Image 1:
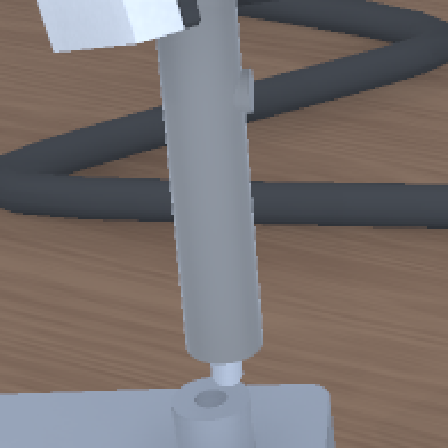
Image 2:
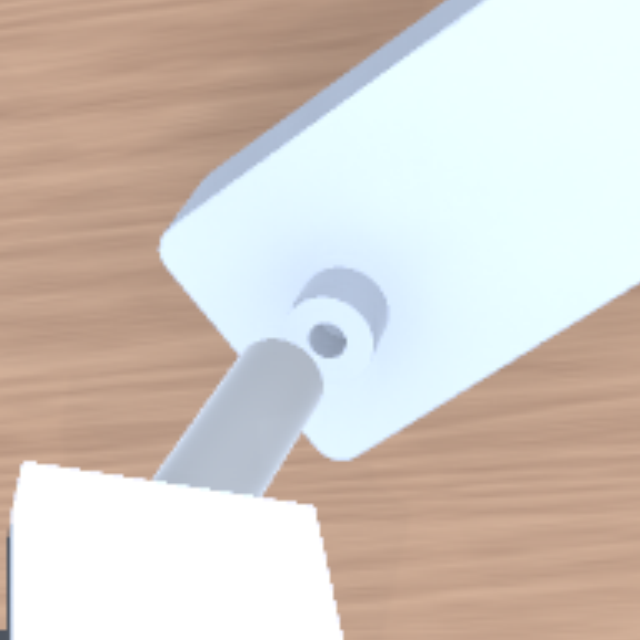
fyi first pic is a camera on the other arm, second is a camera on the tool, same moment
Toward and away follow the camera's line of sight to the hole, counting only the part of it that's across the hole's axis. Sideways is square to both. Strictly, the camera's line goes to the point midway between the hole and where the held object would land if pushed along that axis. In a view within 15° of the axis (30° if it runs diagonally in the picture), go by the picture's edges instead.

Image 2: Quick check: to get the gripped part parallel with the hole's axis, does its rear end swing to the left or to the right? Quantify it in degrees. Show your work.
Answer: Leading end at (293, 358)
20 mm back along its center line: (228, 456)
If it were straight, that would be at (237, 459)
The difference has a component of 9.2 px to the left
At about 11.48 px/mm, that's 9.2 / 11.48 = 0.8 mm
Its rear end leans asin(0.8 / 20) = 2° that way, so its leading end points to the right
Answer: Right, 2°

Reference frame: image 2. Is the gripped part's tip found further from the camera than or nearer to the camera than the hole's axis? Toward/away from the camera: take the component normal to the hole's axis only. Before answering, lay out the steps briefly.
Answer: Image 2: leading end at (293, 358), hole at (327, 340)
Image 1: leading end at (227, 379), hole at (210, 398)
Let g be the gap along the axis, d the offset away from image 2's camera, and s the offset to the right in image 2
s ≈ -2.0 mm
In image 2 it looks 3.0 mm out along the axis: 0.49 g + 0.87 d + 0.01 s = 3.0
In image 1 it looks 1.9 mm out along the axis: 0.85 g + 0.14 d + 0.52 s = 1.9
Solving: g = 3.2 mm, d = 1.7 mm
Answer: Further

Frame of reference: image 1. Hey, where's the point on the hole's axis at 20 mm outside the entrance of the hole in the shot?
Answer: (192, 243)

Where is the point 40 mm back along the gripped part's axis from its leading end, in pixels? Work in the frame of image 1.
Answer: (199, 58)

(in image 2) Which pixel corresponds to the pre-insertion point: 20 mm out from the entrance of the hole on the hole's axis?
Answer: (274, 439)

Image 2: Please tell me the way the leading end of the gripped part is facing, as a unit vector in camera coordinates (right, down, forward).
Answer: [0.25, -0.56, 0.79]

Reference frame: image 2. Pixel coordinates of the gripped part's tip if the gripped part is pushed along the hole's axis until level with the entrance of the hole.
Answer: (301, 343)

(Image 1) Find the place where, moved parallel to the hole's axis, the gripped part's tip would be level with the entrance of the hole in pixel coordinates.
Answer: (230, 403)
